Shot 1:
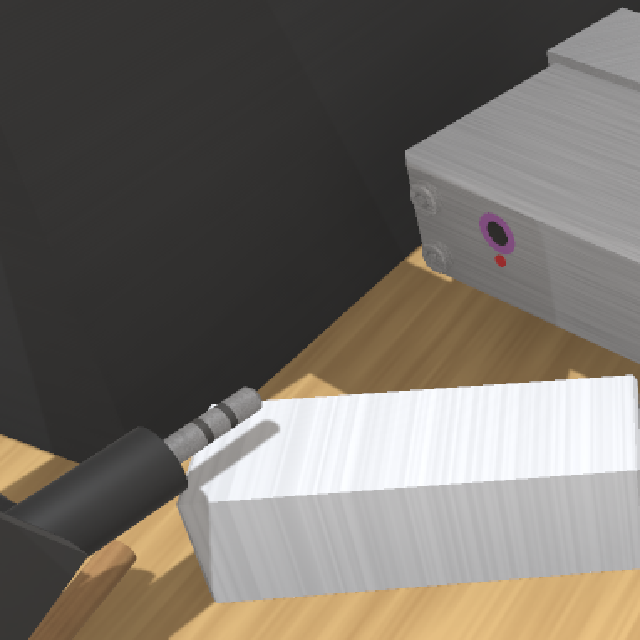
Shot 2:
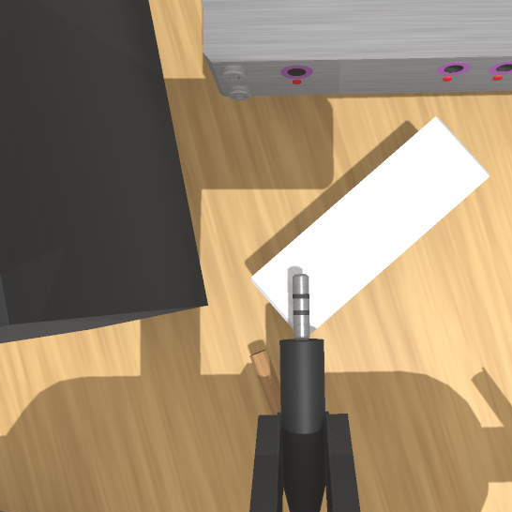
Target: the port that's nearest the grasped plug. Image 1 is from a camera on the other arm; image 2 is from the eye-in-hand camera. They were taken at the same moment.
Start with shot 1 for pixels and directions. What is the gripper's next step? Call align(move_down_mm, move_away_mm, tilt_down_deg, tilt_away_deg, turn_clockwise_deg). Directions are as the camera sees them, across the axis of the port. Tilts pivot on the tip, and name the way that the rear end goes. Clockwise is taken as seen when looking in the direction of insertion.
align(0.2, 0.2, 1, 0, 0)
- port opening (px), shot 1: (497, 233)
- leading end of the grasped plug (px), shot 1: (255, 396)
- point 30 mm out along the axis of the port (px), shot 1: (342, 339)
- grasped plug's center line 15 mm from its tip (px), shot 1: (153, 464)
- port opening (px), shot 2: (296, 72)
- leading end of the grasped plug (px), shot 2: (300, 274)
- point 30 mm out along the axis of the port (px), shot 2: (299, 208)
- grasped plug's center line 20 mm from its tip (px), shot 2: (302, 368)
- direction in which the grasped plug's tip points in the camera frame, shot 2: [-0.02, -1.00, 0.06]
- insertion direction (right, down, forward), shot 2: [-0.02, -1.00, 0.05]
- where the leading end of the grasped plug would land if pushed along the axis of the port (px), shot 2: (296, 71)
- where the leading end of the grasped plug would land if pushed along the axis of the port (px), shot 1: (497, 232)

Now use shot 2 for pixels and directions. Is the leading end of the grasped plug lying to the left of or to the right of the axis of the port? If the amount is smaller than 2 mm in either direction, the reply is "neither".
neither
